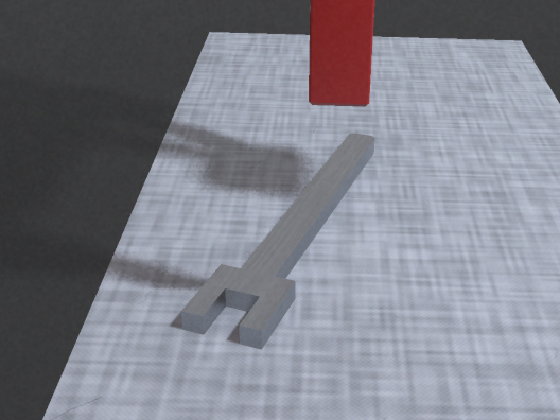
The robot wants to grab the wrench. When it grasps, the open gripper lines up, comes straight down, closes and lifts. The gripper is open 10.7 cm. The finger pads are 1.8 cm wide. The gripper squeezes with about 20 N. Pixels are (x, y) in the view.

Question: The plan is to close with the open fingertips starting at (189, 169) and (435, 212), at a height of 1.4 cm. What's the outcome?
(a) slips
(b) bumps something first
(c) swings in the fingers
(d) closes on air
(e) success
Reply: d
